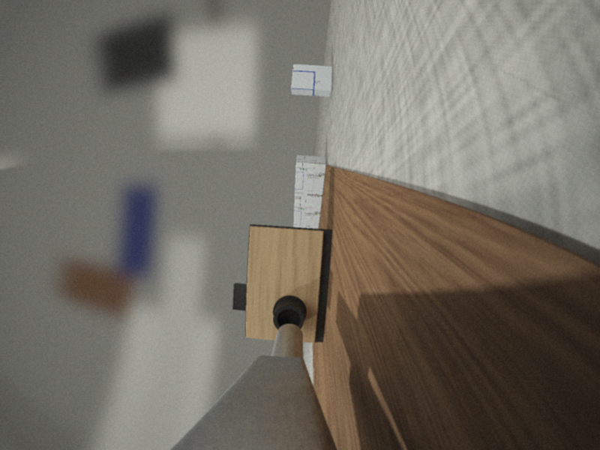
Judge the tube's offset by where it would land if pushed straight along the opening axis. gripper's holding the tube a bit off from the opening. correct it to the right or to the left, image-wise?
to the left
